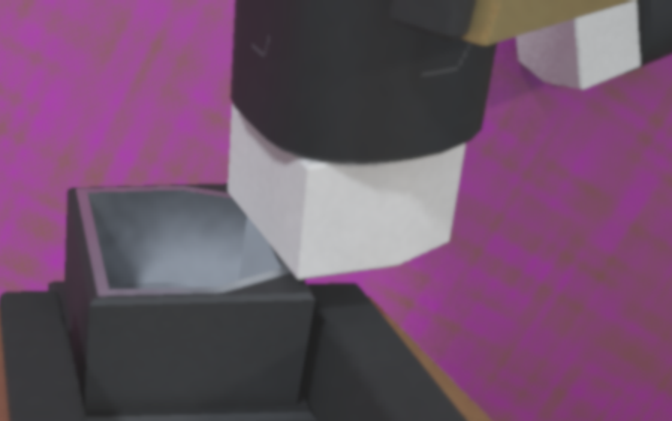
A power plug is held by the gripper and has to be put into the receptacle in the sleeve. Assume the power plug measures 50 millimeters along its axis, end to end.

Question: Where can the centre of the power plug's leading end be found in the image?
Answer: x=337, y=223
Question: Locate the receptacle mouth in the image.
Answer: x=180, y=235
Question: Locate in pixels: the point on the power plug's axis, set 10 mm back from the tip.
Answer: x=350, y=110
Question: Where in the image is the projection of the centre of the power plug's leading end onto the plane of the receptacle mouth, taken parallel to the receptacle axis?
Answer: x=336, y=232
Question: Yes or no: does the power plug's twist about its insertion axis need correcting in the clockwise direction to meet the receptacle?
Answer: Yes
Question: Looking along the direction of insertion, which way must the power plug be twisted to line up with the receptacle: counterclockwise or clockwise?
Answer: clockwise
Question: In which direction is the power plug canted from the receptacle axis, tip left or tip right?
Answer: Right
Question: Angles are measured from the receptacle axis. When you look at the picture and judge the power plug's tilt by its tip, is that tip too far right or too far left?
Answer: The tip is too far right.
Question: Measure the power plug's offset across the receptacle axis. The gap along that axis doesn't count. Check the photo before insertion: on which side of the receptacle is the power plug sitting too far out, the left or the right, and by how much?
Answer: The right, 13.1 mm
